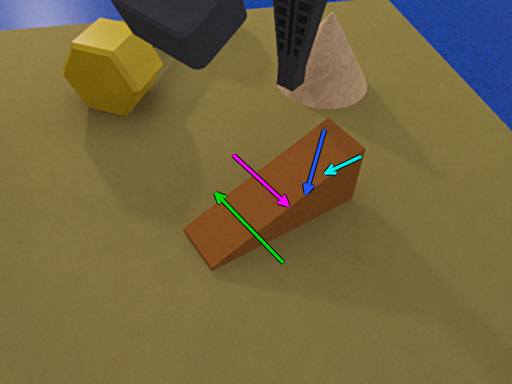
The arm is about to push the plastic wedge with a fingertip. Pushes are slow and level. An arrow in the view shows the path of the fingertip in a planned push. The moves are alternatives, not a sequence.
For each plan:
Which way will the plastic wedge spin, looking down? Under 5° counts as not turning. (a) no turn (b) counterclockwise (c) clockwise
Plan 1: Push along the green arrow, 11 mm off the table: c
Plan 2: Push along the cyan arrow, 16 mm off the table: a
